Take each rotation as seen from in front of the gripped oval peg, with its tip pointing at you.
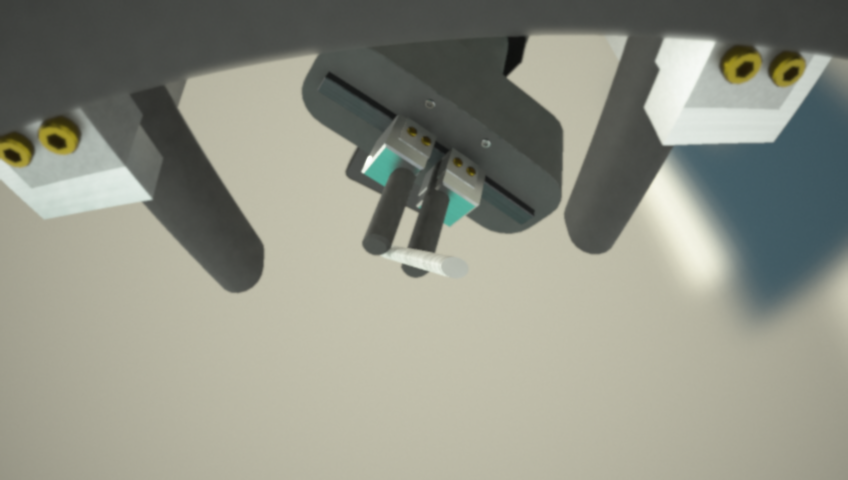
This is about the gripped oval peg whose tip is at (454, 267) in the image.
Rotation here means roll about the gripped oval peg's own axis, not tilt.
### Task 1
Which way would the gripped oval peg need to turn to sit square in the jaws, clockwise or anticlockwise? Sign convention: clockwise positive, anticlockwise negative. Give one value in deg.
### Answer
17
